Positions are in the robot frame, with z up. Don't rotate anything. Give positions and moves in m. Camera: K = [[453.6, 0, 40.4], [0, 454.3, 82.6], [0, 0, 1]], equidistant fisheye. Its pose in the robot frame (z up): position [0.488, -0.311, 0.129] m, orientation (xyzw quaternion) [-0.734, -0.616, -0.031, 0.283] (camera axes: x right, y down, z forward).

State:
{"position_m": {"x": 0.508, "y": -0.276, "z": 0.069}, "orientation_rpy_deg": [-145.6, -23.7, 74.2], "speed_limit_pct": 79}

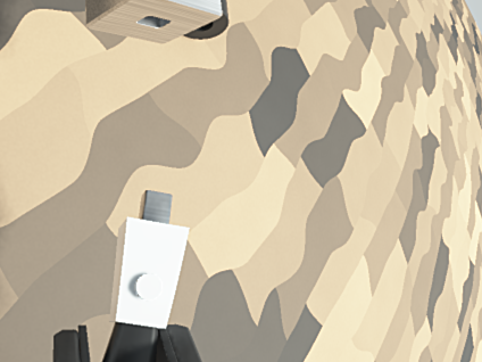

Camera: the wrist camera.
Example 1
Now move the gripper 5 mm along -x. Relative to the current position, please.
{"x": -0.005, "y": 0.000, "z": 0.000}
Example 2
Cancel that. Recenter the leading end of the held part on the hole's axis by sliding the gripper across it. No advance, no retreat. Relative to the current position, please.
{"x": 0.000, "y": -0.002, "z": 0.004}
